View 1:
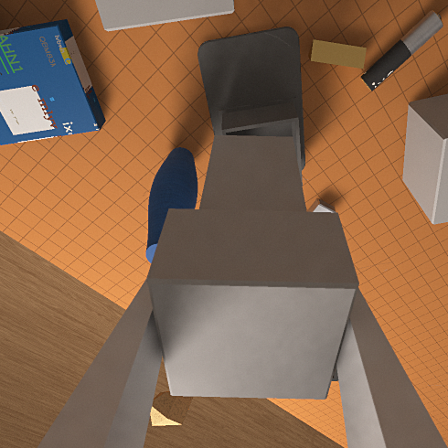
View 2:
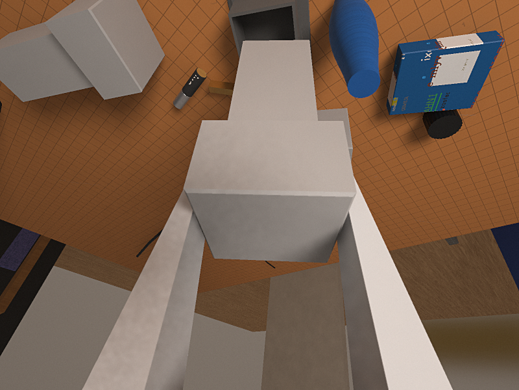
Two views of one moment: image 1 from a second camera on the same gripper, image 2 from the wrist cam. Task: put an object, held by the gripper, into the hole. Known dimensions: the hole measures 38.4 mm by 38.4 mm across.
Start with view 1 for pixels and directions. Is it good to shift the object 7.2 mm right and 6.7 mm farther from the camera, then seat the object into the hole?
Not yet. Tilt the object's rear end 3° right, pivoting on its leading end. Turn it 10° counterclockwise, as seen from its rear end. Then make that move, and slide it straight in.

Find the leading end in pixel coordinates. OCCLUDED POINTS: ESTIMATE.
(252, 172)

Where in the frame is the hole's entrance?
(264, 159)

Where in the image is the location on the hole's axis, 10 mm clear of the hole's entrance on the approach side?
(265, 167)

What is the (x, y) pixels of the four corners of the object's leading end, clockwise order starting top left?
(214, 135), (292, 136), (286, 205), (217, 203)

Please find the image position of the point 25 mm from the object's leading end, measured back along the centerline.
(252, 196)

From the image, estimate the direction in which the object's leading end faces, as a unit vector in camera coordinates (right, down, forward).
[0.02, -0.66, 0.75]

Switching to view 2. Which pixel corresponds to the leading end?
(275, 72)

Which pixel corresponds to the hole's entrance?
(266, 43)

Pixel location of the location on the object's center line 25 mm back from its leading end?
(274, 95)

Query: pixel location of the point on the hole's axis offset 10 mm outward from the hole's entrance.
(265, 50)

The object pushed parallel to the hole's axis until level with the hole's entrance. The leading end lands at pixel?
(278, 52)

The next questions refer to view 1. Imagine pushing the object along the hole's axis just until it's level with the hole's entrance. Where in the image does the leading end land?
(250, 150)

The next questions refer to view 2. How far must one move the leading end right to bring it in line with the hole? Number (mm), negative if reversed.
-9.0

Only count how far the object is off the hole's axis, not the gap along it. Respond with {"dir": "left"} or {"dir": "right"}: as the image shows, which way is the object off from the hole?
{"dir": "right"}

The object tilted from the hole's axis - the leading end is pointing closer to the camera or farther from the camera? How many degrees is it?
1° closer
